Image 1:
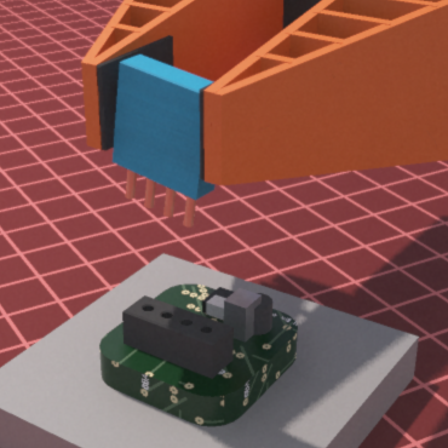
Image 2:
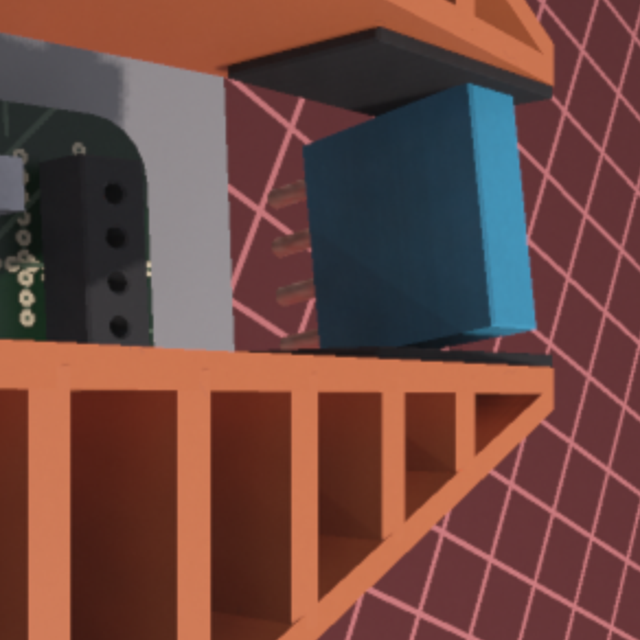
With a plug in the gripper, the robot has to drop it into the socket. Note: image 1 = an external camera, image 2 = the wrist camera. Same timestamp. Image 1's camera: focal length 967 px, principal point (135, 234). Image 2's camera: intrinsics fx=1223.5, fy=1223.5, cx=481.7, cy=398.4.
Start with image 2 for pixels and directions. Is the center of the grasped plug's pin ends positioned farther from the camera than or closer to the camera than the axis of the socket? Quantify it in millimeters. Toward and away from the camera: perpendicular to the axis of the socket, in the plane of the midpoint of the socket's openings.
farther, 1.3 mm
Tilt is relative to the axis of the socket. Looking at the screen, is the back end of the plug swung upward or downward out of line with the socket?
upward
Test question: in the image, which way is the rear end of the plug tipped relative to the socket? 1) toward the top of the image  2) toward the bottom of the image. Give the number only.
1
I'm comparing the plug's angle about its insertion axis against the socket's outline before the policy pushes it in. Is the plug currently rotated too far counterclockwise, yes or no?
No.
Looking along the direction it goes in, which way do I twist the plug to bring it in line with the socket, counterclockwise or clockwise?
Twist it 3° counterclockwise.
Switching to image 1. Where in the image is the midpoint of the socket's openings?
(176, 318)
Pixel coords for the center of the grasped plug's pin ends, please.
(158, 210)
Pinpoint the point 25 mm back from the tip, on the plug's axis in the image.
(170, 97)
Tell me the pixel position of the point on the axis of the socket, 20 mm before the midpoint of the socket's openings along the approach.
(175, 236)
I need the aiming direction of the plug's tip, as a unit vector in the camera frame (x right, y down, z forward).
[-0.08, 0.85, 0.52]
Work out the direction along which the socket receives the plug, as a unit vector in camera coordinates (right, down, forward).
[0.03, 0.88, 0.47]
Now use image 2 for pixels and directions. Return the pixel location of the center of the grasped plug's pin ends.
(281, 272)
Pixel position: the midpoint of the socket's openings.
(117, 259)
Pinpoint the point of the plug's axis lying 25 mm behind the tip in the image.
(462, 218)
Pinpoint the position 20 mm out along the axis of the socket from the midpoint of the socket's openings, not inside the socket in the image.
(230, 246)
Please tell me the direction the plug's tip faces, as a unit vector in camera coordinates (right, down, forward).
[-0.76, 0.13, 0.64]
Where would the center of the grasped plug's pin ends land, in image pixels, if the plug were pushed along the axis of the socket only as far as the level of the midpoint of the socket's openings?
(131, 286)
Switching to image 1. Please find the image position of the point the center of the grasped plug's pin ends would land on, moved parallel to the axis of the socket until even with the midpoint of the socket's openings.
(160, 317)
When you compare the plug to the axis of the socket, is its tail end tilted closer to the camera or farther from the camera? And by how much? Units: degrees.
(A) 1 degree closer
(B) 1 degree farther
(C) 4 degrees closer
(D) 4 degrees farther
C
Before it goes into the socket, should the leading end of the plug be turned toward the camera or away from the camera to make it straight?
toward
